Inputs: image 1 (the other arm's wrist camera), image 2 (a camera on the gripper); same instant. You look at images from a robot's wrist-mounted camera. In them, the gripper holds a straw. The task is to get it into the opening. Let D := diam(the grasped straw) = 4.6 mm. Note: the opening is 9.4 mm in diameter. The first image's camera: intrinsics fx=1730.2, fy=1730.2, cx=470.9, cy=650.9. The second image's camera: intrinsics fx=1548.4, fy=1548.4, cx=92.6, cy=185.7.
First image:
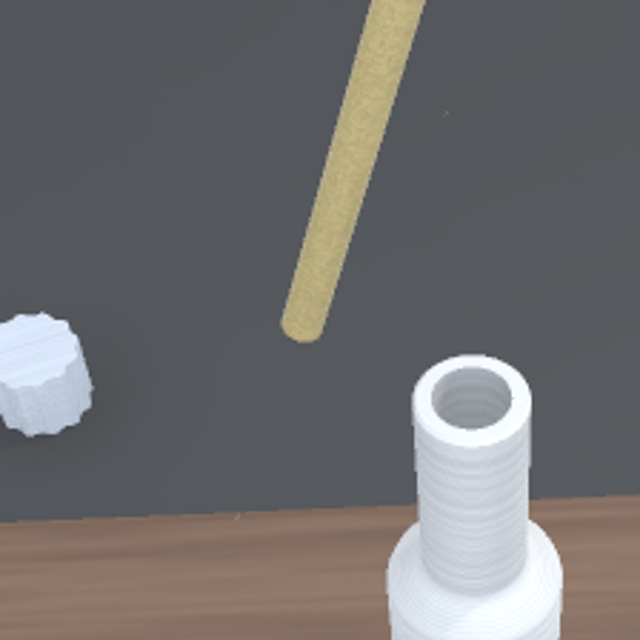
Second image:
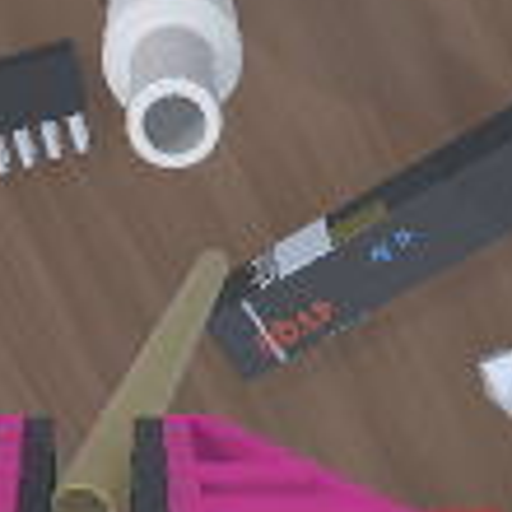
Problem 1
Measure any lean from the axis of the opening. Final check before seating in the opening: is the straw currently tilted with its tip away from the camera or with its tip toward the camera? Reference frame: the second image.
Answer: It is tilted with its tip 16° away from the camera.
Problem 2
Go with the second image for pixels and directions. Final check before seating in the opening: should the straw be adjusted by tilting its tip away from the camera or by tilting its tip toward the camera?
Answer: It should be adjusted by tilting its tip 16° toward the camera.
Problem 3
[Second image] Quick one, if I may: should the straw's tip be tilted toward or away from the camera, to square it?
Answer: Toward
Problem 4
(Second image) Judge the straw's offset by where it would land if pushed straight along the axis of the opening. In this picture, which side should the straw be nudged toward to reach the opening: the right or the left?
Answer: It should be nudged toward the left.
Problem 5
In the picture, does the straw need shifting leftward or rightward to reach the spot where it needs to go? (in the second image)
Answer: It needs shifting leftward.
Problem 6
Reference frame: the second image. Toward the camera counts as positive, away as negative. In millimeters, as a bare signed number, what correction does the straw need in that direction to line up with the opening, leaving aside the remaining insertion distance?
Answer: 18.4
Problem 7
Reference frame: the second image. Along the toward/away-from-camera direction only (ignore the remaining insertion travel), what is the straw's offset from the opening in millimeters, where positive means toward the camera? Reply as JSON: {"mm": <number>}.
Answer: {"mm": -18.4}
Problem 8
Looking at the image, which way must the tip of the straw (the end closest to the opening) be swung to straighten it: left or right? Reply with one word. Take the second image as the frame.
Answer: left
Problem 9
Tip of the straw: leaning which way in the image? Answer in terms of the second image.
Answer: Right
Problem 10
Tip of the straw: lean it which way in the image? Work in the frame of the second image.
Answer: Left
